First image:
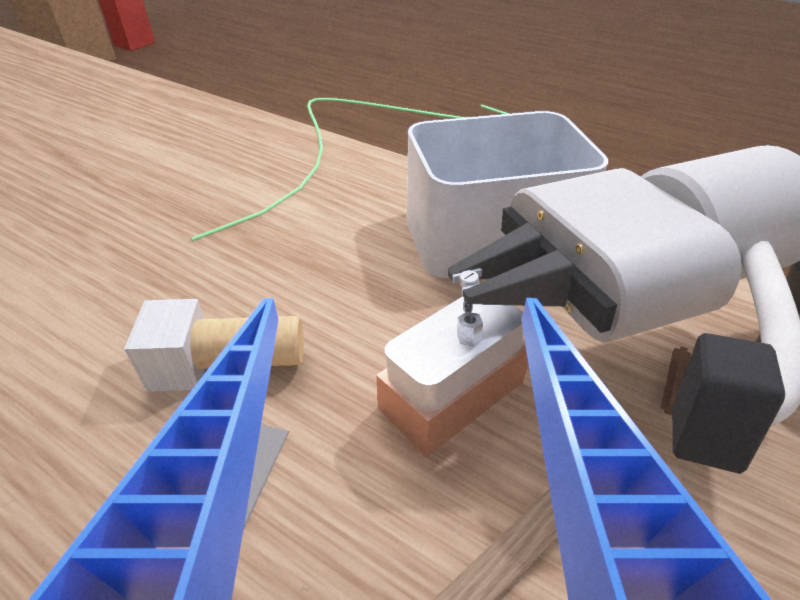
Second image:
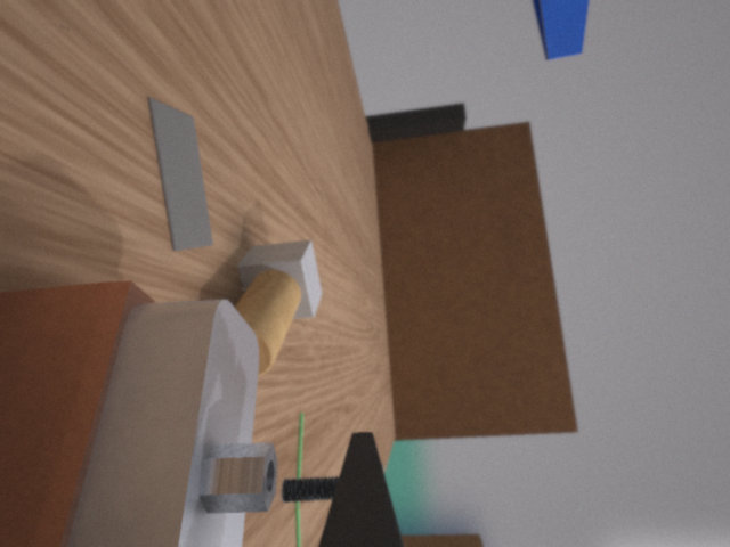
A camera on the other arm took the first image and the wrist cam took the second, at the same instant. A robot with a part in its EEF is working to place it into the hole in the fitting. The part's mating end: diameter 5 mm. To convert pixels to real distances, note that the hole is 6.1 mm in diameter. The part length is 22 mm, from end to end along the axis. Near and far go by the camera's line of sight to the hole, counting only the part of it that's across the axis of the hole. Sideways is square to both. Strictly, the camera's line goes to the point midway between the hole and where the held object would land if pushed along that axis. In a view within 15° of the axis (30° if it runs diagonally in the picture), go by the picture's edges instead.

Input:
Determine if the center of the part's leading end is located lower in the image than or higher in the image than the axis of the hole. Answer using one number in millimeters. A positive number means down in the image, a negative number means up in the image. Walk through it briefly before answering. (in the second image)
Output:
Tip at (283, 490), hole at (270, 475)
Gap along the axis ≈ 2.0 mm
Pushed straight in, it lands at (274, 490)
Its miss has a component of 15.1 px down in the image
Scale that way ≈ 5.21 px/mm
Offset = 15.1 / 5.21 = 2.9 mm
=> 2.9

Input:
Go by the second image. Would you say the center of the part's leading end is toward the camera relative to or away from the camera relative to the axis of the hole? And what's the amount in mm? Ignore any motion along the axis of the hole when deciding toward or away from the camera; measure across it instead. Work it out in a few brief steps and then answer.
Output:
The second image: tip at (283, 490), hole at (270, 475)
The first image: tip at (467, 310), hole at (470, 319)
Let g be the gap along the axis, d the offset away from the second image's camera, and s the offset downward in the second image
s ≈ 2.9 mm
In the second image it looks 3.0 mm out along the axis: 0.97 g + 0.24 d = 3.0
In the first image it looks -1.4 mm across the axis (right is positive): -0.76 d + 0.65 s = -1.4
Solving: g = 2.0 mm, d = 4.3 mm
=> away, 4.3 mm

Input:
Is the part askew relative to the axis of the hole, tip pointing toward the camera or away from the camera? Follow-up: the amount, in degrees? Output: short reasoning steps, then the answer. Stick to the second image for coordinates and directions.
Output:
If it were straight, the part would be seen about 78° from end-on
It's seen about 77° from end-on
Its back end leans 78 - 77 = 1° toward the camera, so its tip points away from the camera
=> away, 1 degree
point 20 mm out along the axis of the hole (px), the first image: (471, 288)
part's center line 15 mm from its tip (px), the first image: (468, 287)
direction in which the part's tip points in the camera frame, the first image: [0.05, 0.76, 0.65]
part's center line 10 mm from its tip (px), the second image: (329, 488)
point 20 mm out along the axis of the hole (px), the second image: (365, 472)
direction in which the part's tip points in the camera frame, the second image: [-1.00, 0.06, 0.03]
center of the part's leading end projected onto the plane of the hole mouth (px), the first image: (467, 313)

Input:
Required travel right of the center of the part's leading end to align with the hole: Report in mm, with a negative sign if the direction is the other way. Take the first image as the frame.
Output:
1.4

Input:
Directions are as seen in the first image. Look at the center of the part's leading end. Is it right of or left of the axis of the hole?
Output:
left
